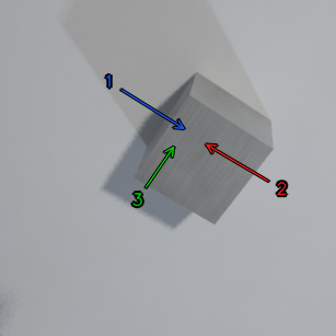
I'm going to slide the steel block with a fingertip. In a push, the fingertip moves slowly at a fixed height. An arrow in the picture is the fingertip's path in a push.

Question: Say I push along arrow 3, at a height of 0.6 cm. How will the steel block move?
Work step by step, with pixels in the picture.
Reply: The push goes from (146, 187) to (173, 147).
In the picture, it goes mostly up.
The center of mass is at (205, 147). Projected to the push's height, it's at (207, 137).
The push's line passes left of the center of mass.
Pushing up, left of the center of mass, turns it clockwise.
Answer: It slides, and turns clockwise by about 10° (seen from above).
